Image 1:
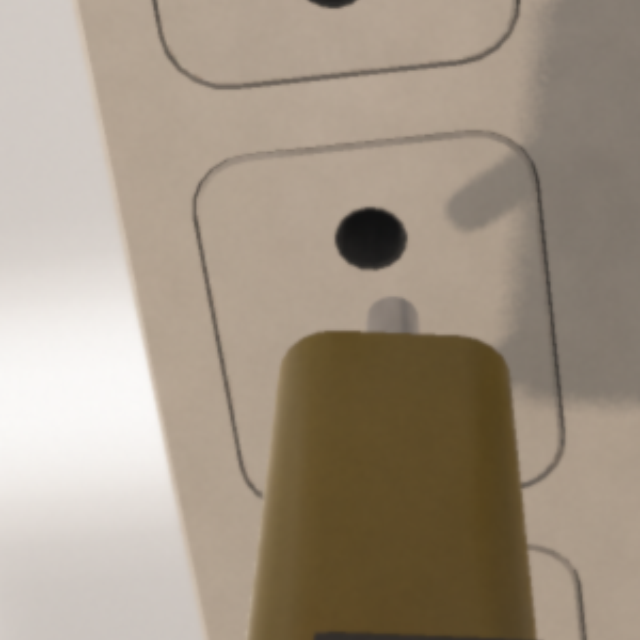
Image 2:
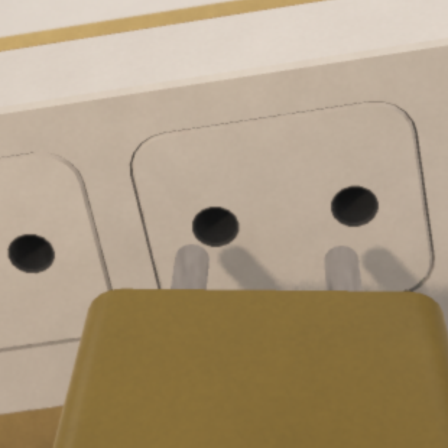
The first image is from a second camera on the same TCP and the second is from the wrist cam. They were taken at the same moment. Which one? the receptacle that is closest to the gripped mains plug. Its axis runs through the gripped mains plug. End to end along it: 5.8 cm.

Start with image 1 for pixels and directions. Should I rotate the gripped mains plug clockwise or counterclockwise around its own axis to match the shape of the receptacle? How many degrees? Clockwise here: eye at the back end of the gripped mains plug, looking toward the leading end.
counterclockwise, 10 degrees

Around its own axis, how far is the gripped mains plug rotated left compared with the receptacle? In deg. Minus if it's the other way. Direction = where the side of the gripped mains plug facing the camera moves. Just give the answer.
-10

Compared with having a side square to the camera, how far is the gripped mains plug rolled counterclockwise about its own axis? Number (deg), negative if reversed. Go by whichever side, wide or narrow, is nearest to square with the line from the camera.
-2

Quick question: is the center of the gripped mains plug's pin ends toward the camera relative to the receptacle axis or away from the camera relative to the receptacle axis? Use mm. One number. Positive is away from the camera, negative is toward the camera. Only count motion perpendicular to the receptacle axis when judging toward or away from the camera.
2.5

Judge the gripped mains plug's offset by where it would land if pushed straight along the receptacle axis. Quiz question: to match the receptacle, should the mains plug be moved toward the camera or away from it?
Toward it

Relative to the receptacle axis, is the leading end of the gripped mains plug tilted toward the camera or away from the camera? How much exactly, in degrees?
toward, 1 degree

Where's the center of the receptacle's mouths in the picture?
(384, 329)

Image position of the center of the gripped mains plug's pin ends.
(387, 408)

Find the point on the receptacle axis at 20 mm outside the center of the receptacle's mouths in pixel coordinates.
(380, 477)

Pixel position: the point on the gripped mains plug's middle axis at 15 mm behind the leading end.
(385, 532)

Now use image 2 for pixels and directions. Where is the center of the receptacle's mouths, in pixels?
(284, 216)

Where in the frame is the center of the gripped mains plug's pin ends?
(266, 256)

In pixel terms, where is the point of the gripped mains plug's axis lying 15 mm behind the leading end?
(265, 339)

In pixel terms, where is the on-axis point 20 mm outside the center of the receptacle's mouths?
(288, 318)

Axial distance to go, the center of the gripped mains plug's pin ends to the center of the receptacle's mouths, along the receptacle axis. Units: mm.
8.0 mm

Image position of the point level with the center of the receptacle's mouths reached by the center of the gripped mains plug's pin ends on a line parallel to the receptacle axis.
(266, 219)

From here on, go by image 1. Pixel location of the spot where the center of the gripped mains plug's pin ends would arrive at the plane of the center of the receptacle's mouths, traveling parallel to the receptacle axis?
(388, 353)
